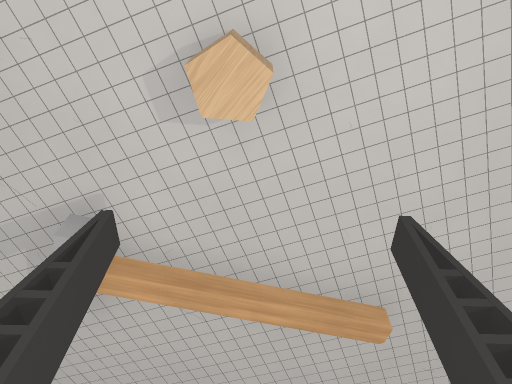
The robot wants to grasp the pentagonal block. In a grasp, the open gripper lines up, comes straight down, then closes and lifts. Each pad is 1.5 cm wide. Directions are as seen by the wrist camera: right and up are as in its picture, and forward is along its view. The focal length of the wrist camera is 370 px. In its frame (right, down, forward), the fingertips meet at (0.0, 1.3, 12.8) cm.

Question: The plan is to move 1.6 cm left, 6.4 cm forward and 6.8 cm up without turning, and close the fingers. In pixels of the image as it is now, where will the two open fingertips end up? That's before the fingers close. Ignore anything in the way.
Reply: (132, 84) and (317, 87)

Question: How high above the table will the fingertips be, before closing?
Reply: 1.7 cm

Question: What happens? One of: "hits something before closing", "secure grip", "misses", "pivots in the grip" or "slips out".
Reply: secure grip

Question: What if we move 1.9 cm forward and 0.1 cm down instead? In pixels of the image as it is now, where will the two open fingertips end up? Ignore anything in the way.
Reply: (134, 225) and (376, 230)

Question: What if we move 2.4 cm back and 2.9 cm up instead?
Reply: (84, 132) and (426, 139)

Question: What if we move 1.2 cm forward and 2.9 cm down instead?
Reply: (128, 301) and (382, 306)

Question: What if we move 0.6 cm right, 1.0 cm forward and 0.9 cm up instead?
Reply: (143, 200) and (400, 205)
